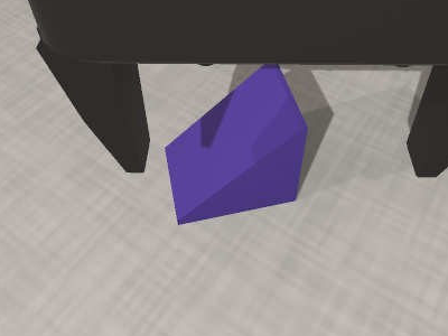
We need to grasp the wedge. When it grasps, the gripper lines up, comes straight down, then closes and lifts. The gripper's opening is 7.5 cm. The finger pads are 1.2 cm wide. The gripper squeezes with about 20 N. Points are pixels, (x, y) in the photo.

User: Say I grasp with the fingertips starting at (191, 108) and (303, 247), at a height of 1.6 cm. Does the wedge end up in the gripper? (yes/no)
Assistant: yes
